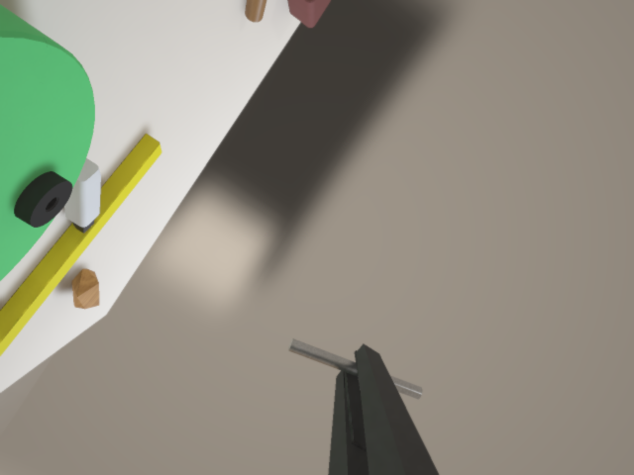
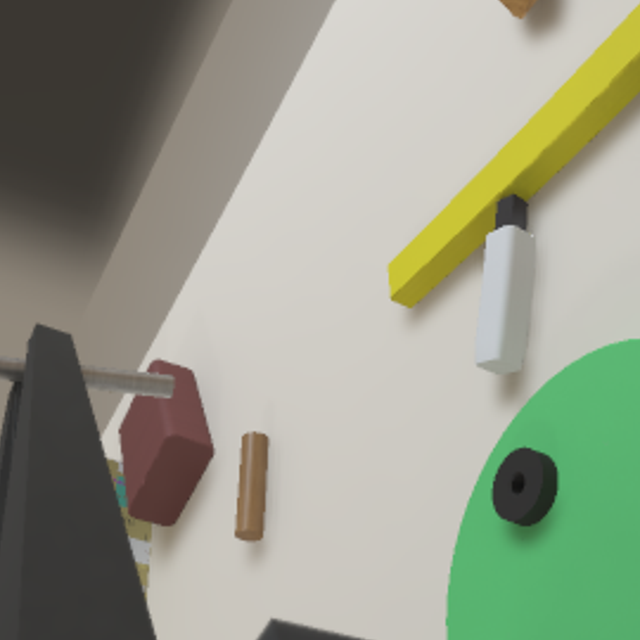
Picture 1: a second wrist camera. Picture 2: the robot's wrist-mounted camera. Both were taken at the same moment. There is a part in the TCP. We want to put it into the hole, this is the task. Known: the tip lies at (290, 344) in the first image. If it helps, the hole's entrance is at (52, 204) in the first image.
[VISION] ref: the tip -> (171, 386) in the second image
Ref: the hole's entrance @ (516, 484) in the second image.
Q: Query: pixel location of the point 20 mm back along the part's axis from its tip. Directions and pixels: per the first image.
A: (344, 365)
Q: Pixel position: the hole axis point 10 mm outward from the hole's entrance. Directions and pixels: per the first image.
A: (81, 222)
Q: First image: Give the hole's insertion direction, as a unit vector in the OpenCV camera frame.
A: [-0.82, -0.55, -0.15]
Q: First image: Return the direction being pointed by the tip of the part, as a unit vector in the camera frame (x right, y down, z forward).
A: [-0.92, -0.37, -0.10]
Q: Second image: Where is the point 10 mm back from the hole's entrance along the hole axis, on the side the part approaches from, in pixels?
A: (485, 473)
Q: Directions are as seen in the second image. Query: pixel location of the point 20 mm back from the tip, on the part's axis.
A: (66, 375)
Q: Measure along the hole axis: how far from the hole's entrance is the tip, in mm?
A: 87 mm
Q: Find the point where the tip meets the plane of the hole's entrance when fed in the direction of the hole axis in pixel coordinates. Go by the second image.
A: (513, 499)
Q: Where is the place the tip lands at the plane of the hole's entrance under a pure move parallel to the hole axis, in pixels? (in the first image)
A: (52, 197)
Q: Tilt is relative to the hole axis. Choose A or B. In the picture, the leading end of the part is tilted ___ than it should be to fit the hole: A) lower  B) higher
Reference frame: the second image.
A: B
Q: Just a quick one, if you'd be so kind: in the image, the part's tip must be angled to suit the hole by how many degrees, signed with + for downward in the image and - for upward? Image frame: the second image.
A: +11°
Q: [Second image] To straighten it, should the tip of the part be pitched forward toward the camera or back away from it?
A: The tip should be pitched back away from the camera.
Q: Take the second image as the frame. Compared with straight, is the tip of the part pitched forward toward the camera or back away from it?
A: The tip is pitched forward toward the camera.
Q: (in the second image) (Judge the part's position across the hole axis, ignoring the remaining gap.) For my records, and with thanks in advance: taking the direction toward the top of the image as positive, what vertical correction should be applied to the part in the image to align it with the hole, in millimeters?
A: +4 mm
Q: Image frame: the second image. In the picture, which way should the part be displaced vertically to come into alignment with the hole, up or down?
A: Up
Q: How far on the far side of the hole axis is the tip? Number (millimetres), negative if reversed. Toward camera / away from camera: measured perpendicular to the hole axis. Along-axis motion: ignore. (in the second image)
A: -1
